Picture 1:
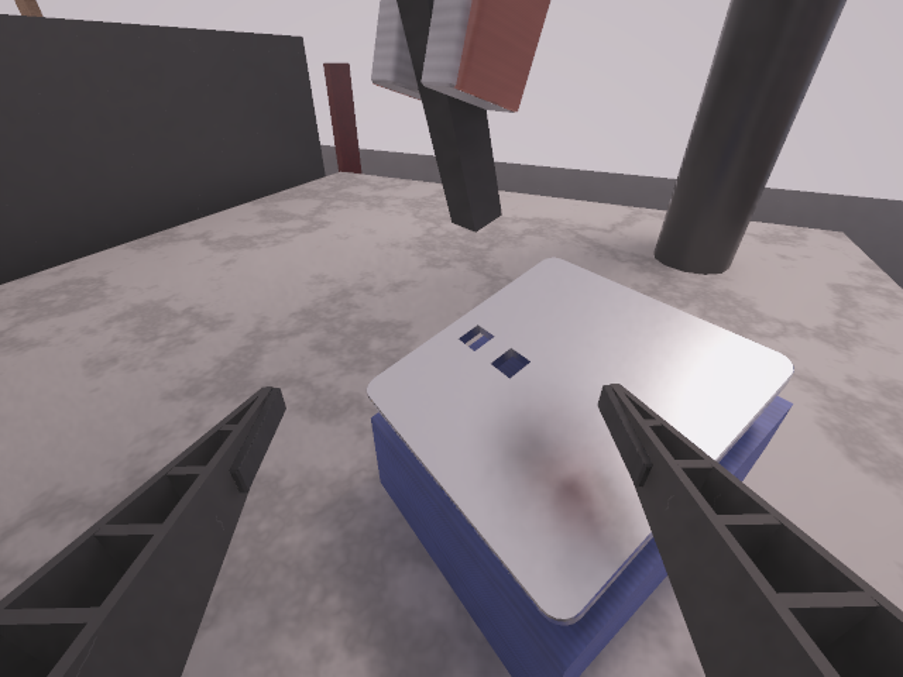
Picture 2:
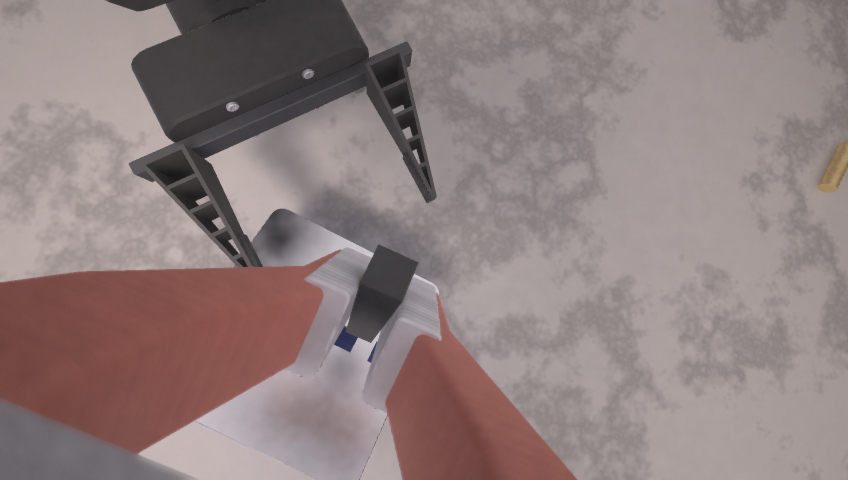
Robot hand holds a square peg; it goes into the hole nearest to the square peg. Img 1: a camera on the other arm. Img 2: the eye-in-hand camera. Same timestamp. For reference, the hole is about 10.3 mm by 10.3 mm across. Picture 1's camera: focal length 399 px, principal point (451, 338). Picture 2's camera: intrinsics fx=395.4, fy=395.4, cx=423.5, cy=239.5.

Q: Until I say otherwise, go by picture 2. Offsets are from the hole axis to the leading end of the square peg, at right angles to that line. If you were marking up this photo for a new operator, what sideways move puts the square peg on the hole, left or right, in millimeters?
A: Left, 4.1 mm

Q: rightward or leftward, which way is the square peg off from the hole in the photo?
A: rightward

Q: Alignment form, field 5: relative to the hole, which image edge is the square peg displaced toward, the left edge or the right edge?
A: Right edge

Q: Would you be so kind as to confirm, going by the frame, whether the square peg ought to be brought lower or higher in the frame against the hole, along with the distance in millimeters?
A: Higher, 3.3 mm

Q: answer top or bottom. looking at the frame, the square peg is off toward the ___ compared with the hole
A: bottom

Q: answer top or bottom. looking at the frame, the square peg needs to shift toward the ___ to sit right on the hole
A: top
